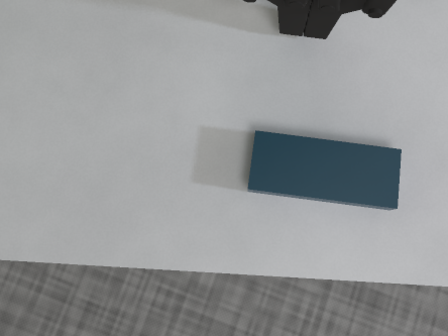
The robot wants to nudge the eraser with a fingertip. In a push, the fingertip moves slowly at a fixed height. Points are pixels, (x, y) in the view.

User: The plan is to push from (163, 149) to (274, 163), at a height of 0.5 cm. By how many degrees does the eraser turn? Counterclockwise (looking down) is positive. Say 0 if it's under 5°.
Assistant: 0
